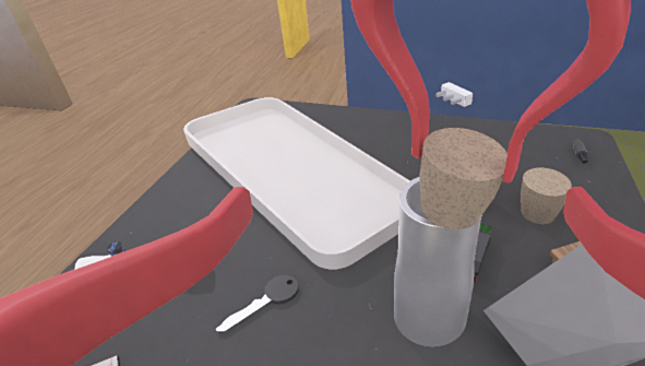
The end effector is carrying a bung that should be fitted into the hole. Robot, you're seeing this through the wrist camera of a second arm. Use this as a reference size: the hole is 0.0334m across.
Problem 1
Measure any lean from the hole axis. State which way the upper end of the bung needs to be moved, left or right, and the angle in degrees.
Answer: Left, 7 degrees
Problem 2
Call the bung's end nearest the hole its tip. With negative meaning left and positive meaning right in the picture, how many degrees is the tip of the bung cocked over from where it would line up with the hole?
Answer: -7°
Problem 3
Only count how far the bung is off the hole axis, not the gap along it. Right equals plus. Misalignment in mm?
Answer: 5 mm
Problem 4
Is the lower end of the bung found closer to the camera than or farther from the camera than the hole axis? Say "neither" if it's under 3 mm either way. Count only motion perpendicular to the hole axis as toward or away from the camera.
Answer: closer
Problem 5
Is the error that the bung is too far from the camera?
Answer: No
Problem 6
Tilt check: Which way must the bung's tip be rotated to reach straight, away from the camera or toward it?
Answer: The tip must be rotated 2° toward the camera.
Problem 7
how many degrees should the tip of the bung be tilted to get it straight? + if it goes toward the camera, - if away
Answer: +2°
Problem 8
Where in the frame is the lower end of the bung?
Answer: x=450, y=208
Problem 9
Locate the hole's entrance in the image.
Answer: x=441, y=198
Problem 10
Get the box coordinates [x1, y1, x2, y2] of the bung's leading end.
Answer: [421, 188, 479, 229]
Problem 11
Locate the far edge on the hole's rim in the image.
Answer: x=443, y=177
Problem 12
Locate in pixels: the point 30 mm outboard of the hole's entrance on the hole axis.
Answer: x=446, y=144
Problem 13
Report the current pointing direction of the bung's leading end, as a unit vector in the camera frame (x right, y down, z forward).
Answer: [-0.14, 0.75, 0.64]
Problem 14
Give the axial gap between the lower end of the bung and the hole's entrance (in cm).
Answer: 0.4 cm
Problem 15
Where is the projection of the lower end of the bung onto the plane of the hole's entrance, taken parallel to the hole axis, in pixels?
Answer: x=449, y=215
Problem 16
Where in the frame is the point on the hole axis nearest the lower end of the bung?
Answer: x=442, y=190
